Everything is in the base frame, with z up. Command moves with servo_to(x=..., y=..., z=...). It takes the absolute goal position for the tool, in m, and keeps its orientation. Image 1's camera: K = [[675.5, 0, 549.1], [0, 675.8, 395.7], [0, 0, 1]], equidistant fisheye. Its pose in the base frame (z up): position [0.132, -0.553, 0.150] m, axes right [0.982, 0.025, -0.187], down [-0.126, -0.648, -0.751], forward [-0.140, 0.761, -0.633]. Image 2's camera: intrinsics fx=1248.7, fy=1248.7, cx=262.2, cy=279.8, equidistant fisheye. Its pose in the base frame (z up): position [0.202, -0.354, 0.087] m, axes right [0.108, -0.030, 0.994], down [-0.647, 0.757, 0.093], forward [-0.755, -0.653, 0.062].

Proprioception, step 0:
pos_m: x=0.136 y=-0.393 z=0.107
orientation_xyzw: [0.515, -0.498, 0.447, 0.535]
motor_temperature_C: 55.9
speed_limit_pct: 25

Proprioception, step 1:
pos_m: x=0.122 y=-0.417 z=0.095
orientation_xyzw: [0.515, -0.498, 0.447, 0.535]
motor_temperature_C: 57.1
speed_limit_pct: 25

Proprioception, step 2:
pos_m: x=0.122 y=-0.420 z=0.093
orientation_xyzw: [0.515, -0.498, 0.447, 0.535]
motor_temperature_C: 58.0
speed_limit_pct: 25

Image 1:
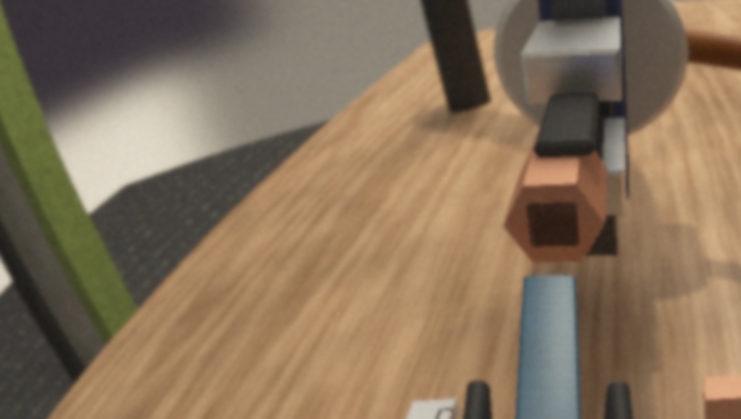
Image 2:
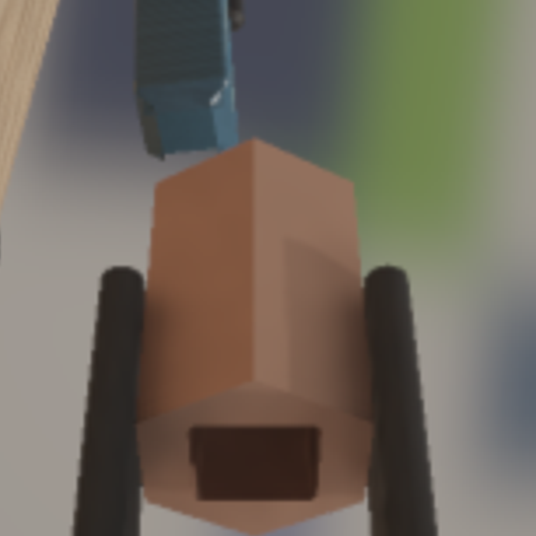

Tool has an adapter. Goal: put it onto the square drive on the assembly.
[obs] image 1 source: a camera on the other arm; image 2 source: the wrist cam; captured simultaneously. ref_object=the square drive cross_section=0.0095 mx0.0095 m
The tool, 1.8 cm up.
servo_to(x=0.122, y=-0.420, z=0.111)
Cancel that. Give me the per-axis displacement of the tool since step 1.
x=0.000 y=-0.003 z=-0.002
